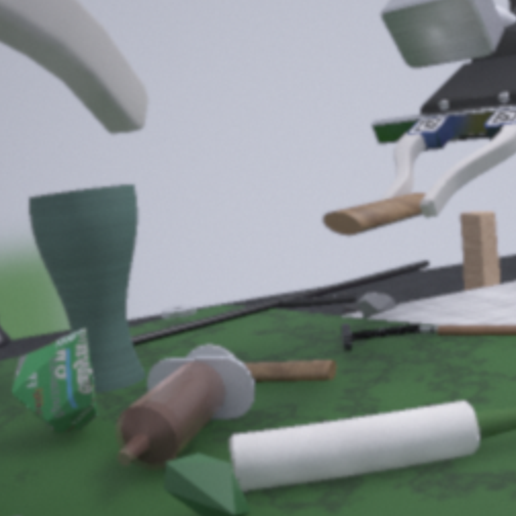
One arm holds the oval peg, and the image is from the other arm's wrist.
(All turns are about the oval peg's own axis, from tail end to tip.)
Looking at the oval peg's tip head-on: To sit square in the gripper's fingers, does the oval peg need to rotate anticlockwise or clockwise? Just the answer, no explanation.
anticlockwise
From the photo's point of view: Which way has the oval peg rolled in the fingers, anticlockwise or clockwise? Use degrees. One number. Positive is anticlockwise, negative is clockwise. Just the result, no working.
-16
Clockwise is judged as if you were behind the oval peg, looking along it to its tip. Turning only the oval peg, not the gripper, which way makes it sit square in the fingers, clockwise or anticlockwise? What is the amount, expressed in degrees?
16° clockwise
